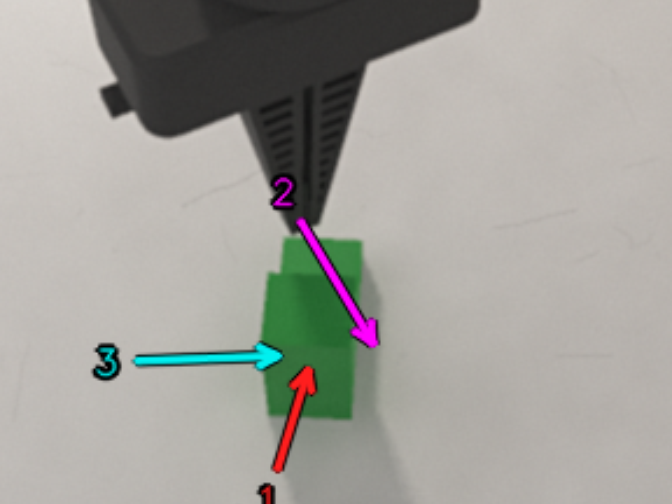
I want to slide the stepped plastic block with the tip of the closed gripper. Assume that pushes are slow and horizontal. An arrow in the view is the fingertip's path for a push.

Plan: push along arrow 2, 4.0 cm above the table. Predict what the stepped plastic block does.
It slides, and turns clockwise by about 35° (seen from above).
